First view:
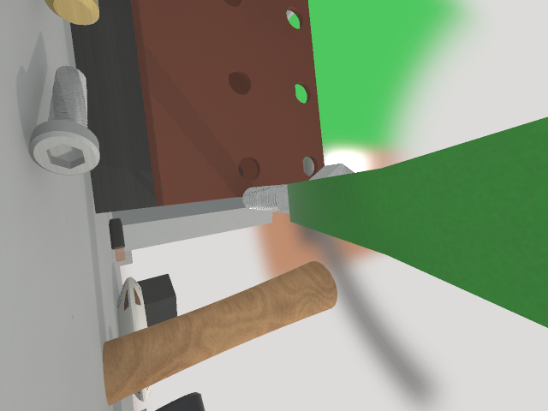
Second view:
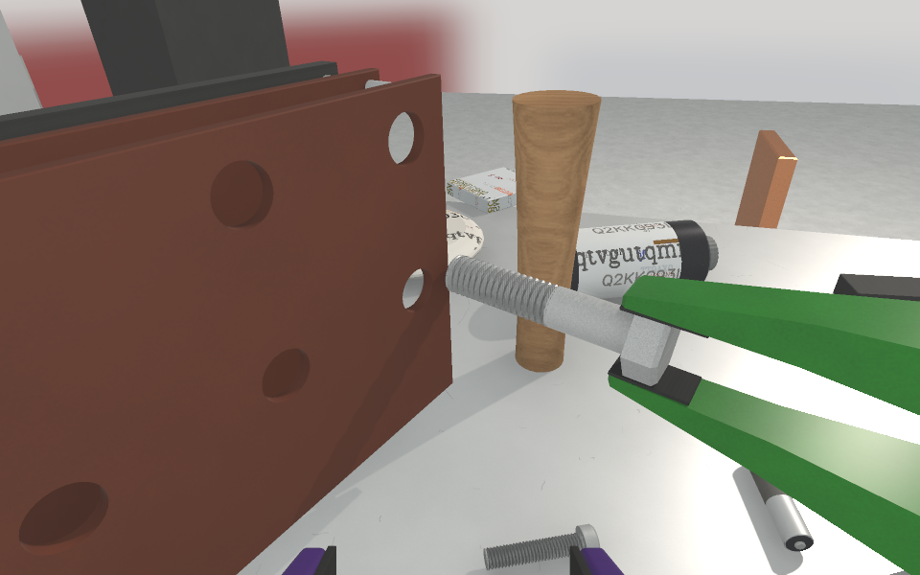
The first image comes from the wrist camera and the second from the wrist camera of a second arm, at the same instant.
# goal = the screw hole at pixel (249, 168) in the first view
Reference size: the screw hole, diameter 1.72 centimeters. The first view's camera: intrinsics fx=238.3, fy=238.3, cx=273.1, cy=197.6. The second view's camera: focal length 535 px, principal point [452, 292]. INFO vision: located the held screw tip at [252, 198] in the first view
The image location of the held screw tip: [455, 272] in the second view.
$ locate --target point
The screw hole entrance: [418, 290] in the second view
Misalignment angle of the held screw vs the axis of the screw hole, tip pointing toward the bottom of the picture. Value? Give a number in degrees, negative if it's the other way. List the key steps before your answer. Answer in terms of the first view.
Tip at [252, 198]
30 mm back along its center line: [274, 198]
If it were straight, that would be at [275, 197]
The difference has a component of 1.2 px toward the bottom of the picture
At about 1.68 px/mm, that's 1.2 / 1.68 = 0.7 mm
Its back end leans asin(0.7 / 30) = 1° that way, so its tip points toward the top of the picture
Answer: -1
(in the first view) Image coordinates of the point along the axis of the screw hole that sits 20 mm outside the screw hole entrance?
[263, 164]
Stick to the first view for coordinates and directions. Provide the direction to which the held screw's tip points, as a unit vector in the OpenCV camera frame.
[-0.52, 0.00, 0.85]
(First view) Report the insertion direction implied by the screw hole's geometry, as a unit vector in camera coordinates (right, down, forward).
[-0.54, 0.03, 0.84]
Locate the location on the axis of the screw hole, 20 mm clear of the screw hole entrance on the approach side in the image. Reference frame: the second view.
[460, 306]
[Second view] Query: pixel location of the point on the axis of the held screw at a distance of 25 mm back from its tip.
[509, 291]
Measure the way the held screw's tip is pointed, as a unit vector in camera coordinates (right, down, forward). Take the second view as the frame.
[-0.81, -0.30, 0.50]
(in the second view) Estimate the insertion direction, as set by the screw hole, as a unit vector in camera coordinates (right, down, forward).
[-0.79, -0.29, 0.53]
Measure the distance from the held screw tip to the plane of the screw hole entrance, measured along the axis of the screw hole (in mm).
1.8
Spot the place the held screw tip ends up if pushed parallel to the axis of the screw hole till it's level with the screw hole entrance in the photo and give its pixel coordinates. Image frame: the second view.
[452, 271]
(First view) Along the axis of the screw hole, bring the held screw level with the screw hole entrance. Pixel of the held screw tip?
[251, 198]
